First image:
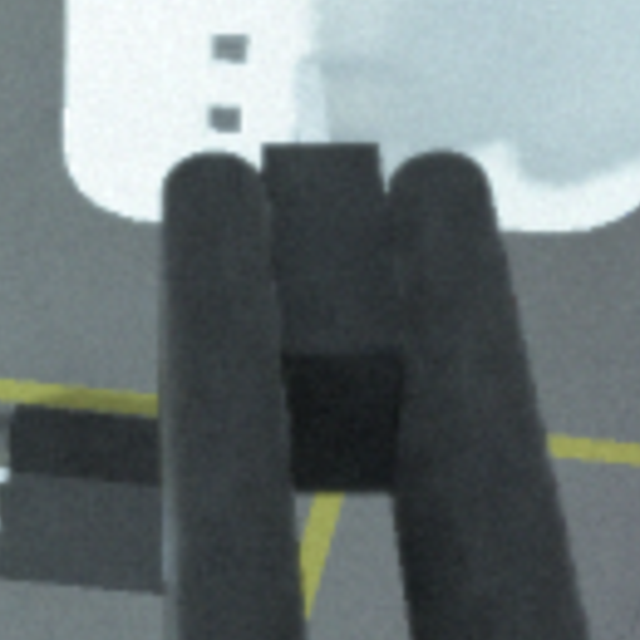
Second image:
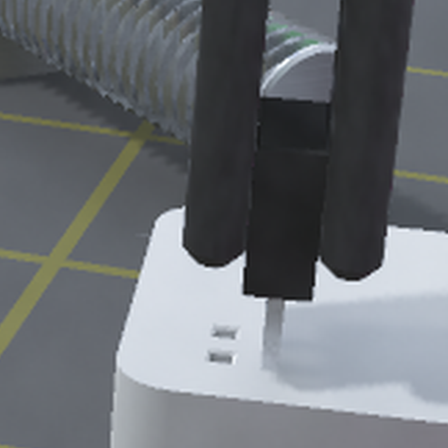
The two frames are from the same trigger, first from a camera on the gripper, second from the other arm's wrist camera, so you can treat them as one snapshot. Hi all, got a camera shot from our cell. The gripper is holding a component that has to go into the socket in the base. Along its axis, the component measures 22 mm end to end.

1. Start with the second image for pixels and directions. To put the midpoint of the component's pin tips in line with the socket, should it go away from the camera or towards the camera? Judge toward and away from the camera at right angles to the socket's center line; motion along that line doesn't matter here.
Away
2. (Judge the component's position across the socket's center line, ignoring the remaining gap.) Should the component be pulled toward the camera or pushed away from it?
pushed
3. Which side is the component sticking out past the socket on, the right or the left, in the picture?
right
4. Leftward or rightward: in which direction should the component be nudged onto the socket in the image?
Leftward
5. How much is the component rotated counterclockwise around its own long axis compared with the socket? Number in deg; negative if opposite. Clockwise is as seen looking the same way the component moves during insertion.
2
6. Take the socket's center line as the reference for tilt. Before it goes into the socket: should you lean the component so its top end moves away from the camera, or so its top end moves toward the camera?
away
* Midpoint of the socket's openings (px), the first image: (229, 87)
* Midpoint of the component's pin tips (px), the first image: (303, 107)
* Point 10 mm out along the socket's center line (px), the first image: (238, 211)
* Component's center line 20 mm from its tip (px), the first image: (332, 391)
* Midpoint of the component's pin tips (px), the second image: (270, 351)
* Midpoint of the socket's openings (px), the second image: (223, 344)
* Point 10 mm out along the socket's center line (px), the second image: (233, 242)
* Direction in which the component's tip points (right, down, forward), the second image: [-0.05, 0.90, 0.44]
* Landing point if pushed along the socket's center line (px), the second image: (269, 354)
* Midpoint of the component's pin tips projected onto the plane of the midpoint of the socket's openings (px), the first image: (302, 103)
